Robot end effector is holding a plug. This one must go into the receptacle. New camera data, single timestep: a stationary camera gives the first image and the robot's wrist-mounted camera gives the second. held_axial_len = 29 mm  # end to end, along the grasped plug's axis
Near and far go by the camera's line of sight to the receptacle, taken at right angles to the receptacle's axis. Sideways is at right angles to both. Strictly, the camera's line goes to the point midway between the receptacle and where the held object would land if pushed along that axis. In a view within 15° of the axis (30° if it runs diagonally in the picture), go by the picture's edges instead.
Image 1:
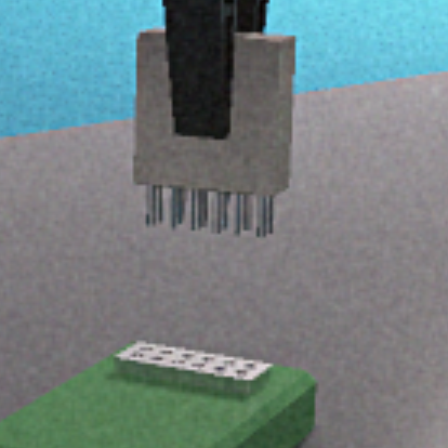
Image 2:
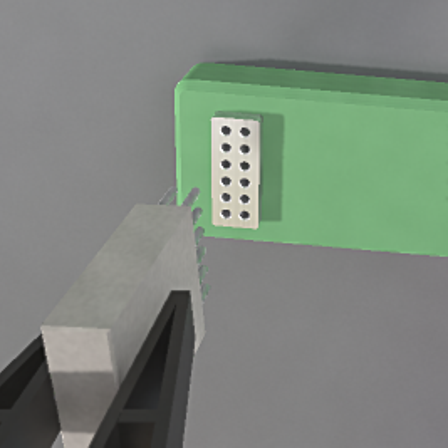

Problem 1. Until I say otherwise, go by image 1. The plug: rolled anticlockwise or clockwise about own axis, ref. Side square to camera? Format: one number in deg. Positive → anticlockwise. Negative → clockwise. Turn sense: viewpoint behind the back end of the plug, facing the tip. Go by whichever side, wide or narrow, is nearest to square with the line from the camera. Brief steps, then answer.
Across its tip, its midline runs from (155, 223) to (264, 234)
Square to the camera, that would run from (151, 227) to (267, 231)
So it's rolled about 19° clockwise
=> -19

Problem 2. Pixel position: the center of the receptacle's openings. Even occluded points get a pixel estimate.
(193, 360)

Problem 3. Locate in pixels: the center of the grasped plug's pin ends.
(209, 229)

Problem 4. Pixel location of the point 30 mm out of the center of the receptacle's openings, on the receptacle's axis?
(199, 170)

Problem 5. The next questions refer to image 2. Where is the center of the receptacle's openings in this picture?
(235, 174)

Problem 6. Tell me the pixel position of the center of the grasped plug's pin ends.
(190, 239)

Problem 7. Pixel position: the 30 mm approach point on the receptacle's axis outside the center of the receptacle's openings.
(171, 290)

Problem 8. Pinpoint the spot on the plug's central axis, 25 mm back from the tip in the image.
(107, 374)

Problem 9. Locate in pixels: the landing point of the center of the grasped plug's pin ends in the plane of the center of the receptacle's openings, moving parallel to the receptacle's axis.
(232, 165)

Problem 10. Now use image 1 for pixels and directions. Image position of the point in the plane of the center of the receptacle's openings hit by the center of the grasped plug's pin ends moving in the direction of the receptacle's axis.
(205, 361)
